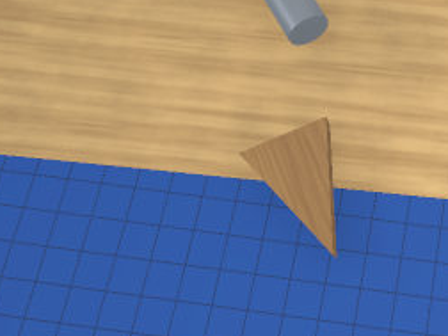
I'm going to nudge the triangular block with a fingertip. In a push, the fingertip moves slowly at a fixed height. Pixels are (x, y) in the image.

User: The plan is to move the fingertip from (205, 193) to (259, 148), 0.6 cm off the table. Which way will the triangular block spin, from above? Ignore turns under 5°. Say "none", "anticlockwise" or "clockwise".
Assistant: clockwise
